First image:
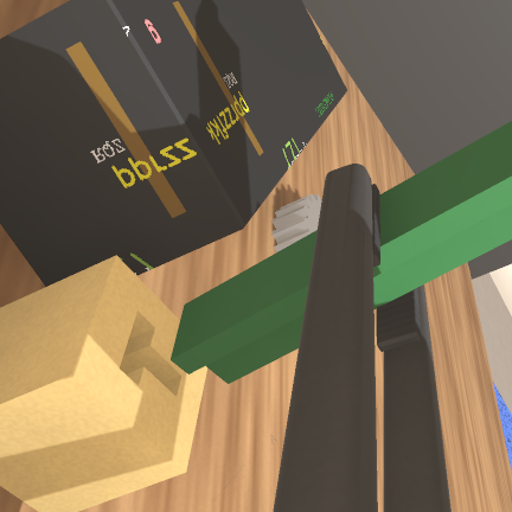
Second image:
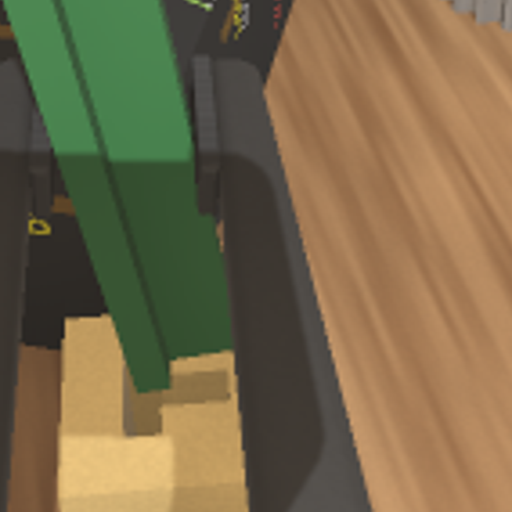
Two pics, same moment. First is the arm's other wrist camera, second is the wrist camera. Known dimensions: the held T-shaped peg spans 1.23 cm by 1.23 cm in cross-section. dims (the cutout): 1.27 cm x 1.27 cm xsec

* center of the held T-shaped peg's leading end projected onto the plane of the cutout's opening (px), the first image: [163, 370]
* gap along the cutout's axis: 7.7 mm
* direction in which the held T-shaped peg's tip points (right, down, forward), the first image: [-0.85, 0.44, 0.30]
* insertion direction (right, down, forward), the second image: [0.06, 0.76, 0.65]
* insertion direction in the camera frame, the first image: [-0.90, 0.36, 0.24]
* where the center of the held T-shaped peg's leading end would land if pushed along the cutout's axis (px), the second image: [193, 387]
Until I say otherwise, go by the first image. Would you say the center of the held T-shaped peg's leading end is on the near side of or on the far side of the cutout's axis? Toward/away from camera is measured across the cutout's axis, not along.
far side
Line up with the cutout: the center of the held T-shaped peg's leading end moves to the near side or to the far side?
near side
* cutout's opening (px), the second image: [176, 389]
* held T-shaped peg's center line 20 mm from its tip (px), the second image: [154, 224]
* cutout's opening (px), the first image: [154, 362]
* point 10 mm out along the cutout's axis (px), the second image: [169, 334]
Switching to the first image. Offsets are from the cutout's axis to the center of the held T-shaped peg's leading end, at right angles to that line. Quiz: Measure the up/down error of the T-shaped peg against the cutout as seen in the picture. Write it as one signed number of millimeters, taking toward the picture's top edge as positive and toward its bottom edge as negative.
-1.6 mm
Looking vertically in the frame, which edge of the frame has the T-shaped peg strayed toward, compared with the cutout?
The bottom edge
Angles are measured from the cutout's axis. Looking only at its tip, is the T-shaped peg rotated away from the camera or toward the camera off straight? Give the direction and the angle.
Away from the camera, 3.7°
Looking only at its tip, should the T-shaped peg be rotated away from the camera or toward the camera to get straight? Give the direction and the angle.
Toward the camera, 3.7°
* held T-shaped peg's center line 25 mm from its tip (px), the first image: [328, 287]
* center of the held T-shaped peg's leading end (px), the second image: [188, 345]
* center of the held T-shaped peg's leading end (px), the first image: [202, 354]
